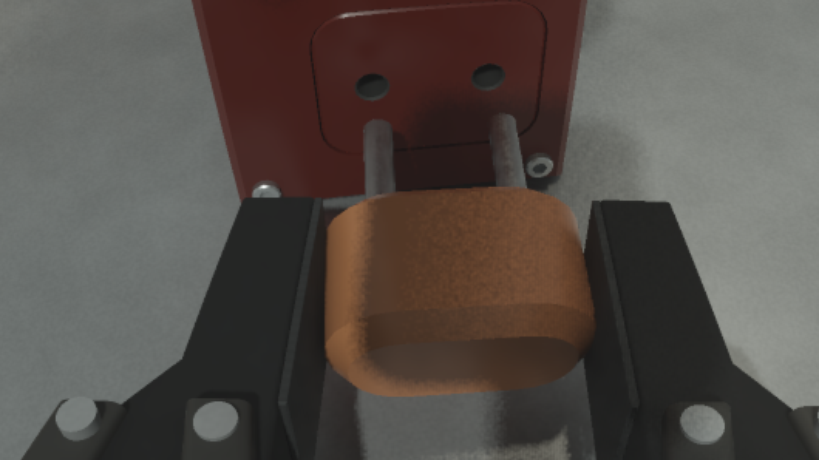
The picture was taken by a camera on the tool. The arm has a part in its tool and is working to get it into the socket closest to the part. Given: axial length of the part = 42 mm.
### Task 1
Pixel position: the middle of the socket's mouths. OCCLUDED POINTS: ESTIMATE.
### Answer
x=430, y=81
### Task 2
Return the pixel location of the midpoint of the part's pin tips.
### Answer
x=439, y=123
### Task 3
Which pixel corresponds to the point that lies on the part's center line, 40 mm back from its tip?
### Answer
x=463, y=356
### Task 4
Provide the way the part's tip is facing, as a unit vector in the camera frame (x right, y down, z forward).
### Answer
[-0.08, -0.87, 0.49]
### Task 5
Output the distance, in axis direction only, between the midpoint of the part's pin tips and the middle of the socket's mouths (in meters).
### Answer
0.0104 m
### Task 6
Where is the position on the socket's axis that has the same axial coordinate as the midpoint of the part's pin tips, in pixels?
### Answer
x=439, y=123
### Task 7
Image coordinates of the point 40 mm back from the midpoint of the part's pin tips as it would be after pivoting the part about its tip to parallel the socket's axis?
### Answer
x=483, y=338
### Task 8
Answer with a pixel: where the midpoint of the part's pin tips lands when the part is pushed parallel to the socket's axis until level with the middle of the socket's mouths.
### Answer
x=430, y=81
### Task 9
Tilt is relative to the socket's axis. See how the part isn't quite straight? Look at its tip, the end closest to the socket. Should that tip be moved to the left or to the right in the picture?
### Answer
Left
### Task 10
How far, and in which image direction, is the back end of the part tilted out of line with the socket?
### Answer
4° to the left
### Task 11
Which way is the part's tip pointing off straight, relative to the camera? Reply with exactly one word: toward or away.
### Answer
toward
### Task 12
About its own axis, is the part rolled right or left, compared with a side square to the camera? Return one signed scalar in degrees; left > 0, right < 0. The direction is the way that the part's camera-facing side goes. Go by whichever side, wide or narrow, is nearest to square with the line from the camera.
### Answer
-5
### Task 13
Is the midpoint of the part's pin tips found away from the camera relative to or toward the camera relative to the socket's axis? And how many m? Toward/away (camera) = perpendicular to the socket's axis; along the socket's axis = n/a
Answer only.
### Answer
0.0000 m
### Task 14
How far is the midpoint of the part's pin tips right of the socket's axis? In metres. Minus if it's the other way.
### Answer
0.0000
